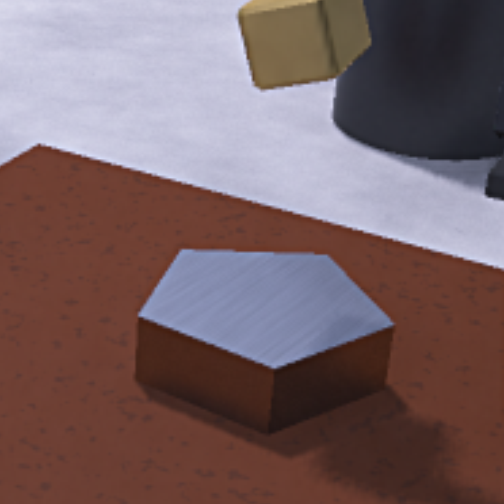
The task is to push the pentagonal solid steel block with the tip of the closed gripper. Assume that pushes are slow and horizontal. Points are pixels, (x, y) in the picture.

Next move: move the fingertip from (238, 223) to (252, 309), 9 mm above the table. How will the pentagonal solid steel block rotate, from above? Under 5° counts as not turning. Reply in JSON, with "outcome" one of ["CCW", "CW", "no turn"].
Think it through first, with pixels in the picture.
In the picture, it goes mostly down.
The center of mass is at (259, 332). Projected to the push's height, it's at (258, 337).
The push's line passes through the center of mass.
Pushing down, through the center of mass, slides it with almost no turn.
Answer: {"outcome": "no turn"}
